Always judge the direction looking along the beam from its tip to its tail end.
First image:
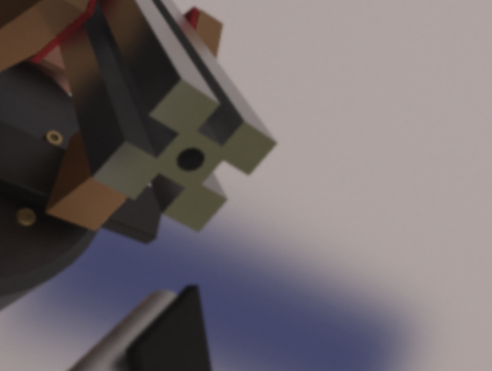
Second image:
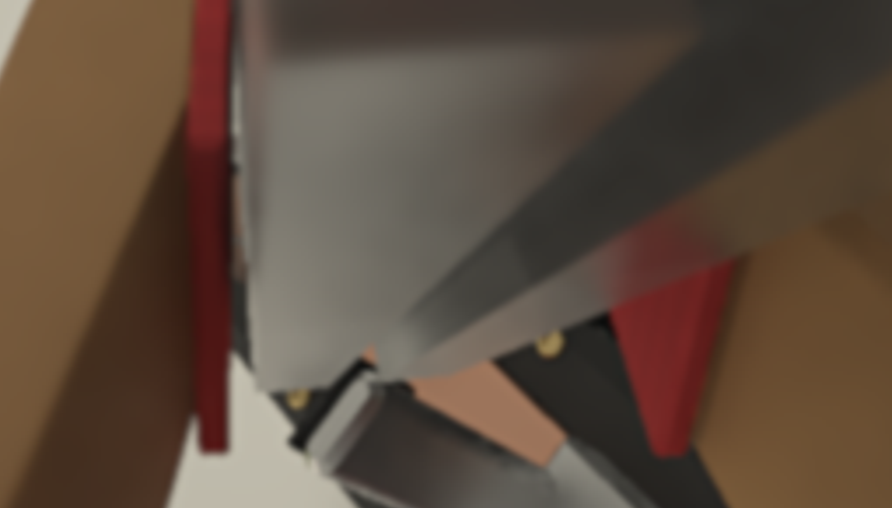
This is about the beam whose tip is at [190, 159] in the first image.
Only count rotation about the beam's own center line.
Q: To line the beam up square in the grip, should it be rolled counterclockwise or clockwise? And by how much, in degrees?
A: 4.6° counterclockwise

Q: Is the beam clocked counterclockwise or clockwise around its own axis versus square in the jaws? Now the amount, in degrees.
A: 4.6° clockwise

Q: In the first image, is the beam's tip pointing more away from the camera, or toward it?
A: toward
